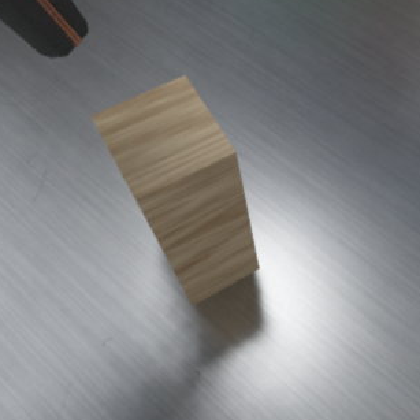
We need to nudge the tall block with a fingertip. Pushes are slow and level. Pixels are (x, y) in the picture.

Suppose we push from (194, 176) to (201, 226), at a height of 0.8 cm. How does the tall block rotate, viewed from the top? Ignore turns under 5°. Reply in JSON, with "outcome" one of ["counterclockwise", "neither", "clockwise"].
{"outcome": "neither"}
